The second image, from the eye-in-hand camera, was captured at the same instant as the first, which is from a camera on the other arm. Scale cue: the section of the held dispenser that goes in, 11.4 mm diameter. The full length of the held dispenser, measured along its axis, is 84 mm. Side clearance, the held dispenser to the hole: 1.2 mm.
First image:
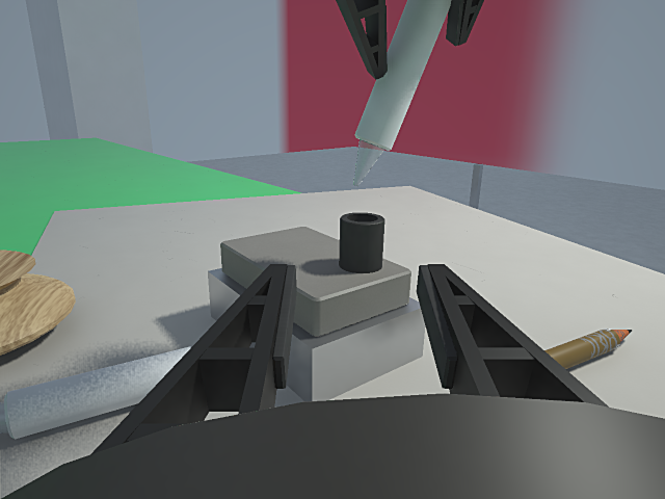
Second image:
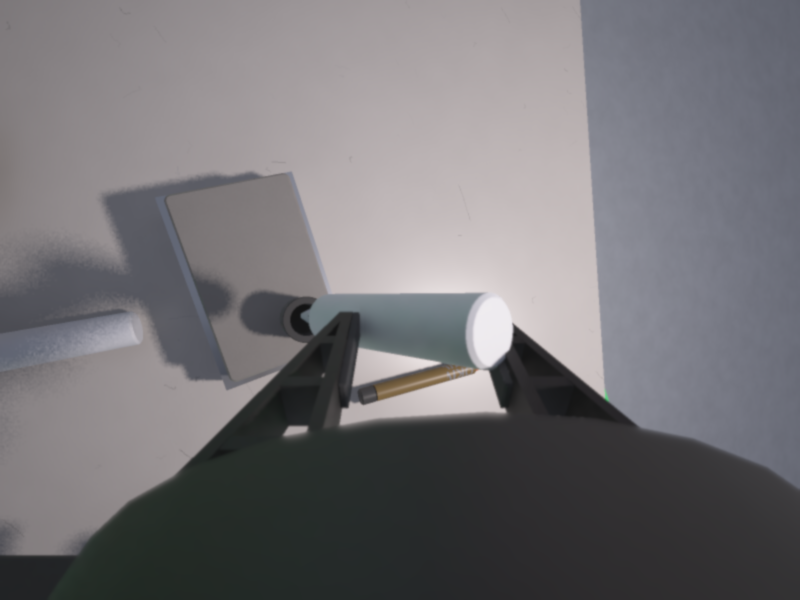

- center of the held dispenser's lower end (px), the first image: [355, 185]
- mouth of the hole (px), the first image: [362, 217]
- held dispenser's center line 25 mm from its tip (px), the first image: [378, 129]
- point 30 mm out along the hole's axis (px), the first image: [365, 148]
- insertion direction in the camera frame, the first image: [-0.02, 0.95, 0.33]
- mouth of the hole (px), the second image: [306, 319]
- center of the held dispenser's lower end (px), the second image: [303, 315]
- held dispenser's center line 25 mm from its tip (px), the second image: [339, 318]
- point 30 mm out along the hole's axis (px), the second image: [317, 322]
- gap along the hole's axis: 14 mm
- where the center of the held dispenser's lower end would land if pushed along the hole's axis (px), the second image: [299, 314]
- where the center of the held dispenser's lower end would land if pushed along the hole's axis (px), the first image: [354, 217]
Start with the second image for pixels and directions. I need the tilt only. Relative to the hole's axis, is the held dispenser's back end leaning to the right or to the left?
right
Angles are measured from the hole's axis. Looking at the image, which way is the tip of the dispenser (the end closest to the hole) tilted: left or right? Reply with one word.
left
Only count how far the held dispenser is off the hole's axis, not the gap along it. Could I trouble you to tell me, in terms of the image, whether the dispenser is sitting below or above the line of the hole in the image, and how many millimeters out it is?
Above, 2 mm
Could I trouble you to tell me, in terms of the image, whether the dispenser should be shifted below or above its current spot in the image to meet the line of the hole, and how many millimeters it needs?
Below, 2 mm
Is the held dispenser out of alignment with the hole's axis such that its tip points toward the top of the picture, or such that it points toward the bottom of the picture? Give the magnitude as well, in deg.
up, 1°
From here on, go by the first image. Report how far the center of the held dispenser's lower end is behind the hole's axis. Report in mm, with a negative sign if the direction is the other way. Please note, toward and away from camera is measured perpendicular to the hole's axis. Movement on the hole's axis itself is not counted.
1
